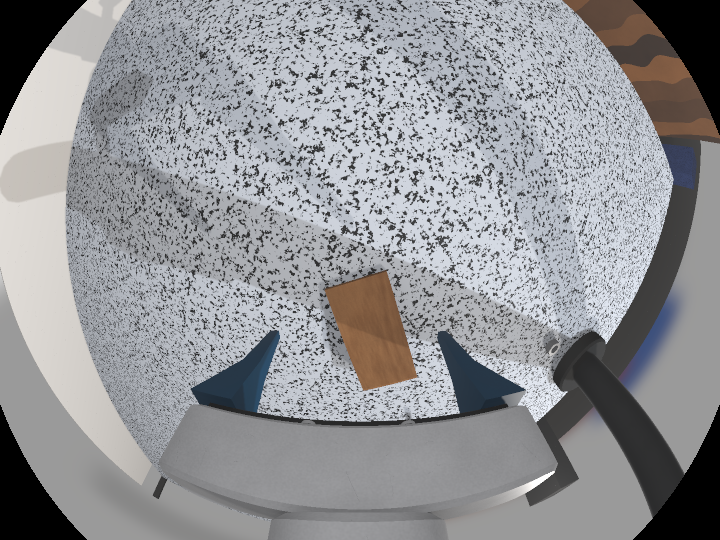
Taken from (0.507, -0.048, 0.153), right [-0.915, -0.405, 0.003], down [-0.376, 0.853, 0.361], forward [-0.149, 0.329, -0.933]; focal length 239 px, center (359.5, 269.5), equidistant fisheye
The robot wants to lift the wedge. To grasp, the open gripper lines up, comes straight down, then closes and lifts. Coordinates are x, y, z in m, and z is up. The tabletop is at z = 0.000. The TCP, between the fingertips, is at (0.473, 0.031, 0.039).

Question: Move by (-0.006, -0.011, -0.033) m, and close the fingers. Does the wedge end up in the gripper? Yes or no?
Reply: No
